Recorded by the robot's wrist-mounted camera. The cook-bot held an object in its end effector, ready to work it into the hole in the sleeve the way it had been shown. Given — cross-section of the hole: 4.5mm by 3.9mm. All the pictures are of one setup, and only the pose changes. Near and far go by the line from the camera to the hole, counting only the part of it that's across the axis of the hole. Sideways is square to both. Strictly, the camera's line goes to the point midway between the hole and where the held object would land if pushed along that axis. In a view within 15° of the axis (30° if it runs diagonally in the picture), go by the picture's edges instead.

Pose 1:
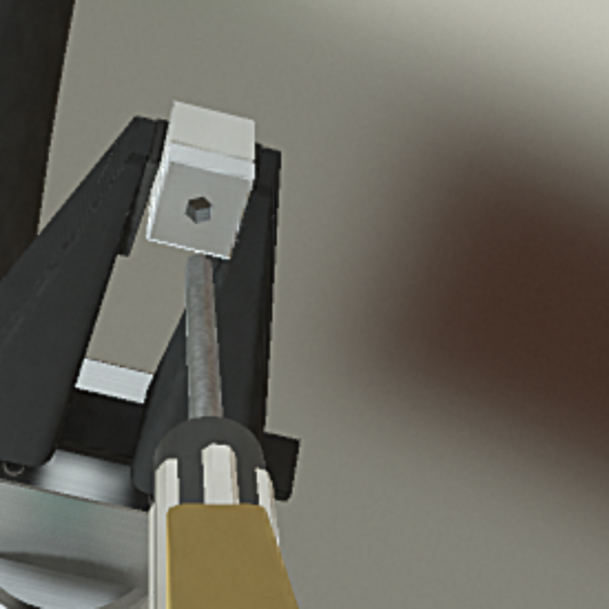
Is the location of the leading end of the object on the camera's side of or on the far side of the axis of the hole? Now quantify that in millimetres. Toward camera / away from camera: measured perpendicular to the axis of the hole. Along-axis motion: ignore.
1.2 mm to the camera's side

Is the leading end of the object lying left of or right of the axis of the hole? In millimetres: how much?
0.2 mm right

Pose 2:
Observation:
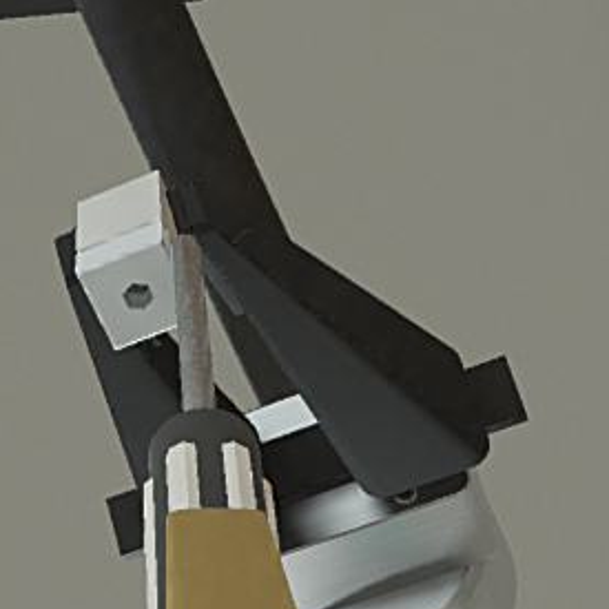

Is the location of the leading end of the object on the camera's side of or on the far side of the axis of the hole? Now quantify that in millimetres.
7.6 mm to the camera's side

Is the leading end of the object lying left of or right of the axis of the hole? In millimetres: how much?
7.0 mm right

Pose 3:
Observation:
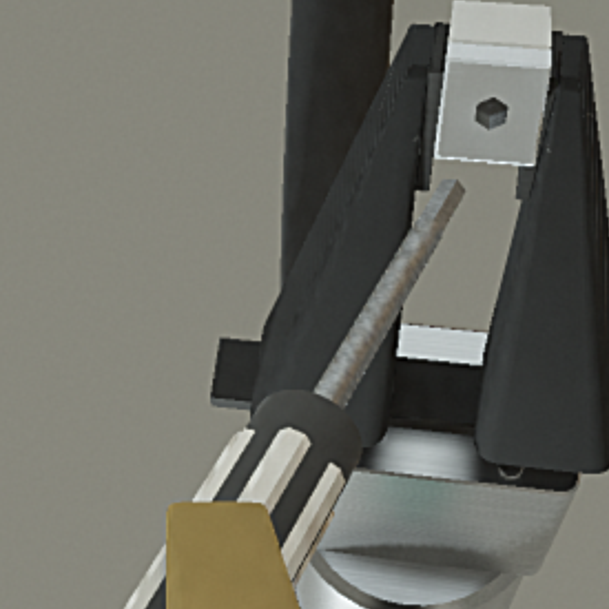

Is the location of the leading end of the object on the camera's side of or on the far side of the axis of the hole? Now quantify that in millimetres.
7.4 mm to the far side

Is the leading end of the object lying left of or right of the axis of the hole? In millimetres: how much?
4.2 mm left

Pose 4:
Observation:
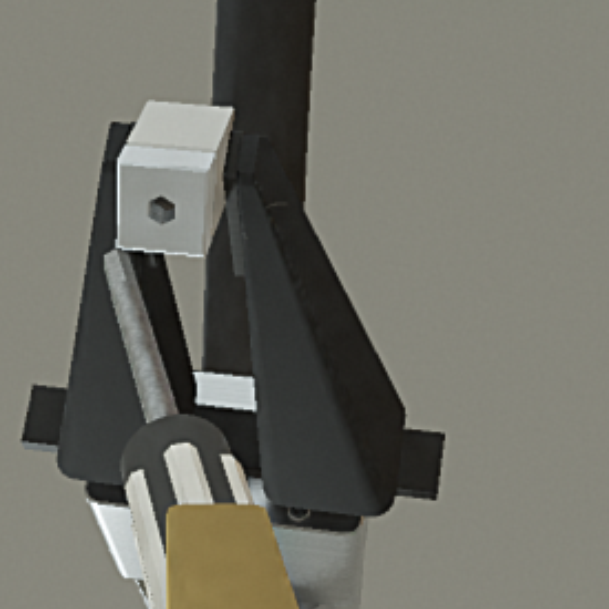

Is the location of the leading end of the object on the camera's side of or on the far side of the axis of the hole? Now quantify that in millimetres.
3.8 mm to the far side

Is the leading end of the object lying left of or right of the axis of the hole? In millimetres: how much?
2.9 mm left

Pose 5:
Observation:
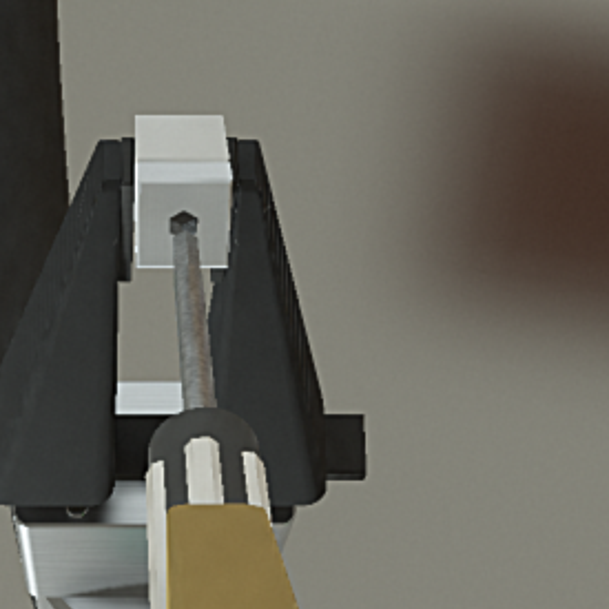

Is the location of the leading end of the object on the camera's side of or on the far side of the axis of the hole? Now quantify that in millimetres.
0.0 mm

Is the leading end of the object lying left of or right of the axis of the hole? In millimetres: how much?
0.0 mm

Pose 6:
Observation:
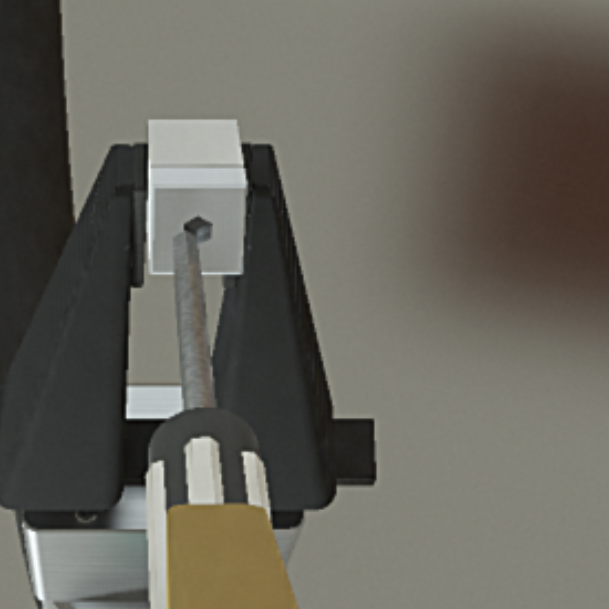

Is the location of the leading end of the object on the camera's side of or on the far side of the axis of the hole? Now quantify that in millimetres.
0.2 mm to the camera's side

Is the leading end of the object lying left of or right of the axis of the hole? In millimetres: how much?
1.9 mm left

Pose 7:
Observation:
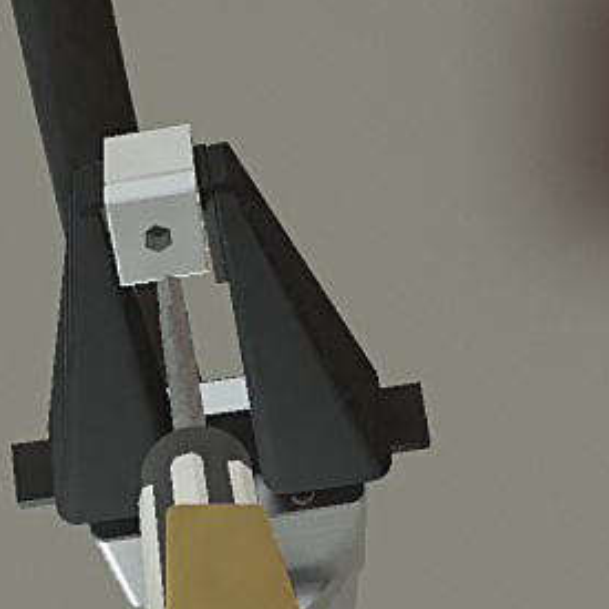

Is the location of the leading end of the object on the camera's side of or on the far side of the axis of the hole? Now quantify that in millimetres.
2.4 mm to the far side

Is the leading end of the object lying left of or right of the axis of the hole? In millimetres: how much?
1.2 mm right

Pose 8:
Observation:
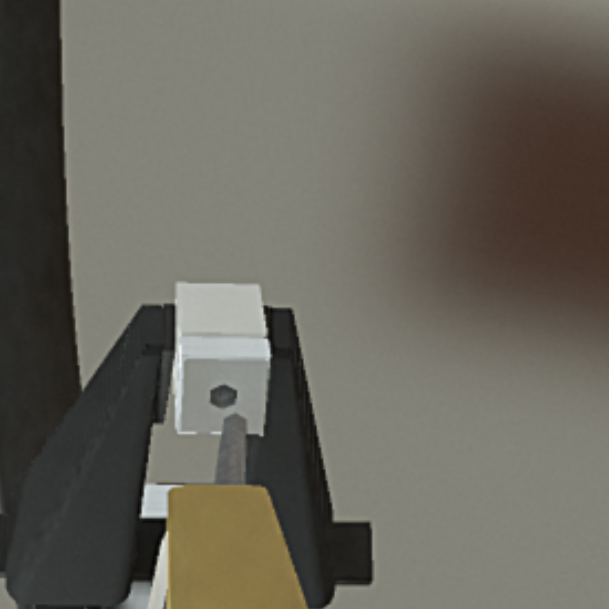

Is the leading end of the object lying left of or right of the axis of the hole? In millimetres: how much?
1.3 mm right
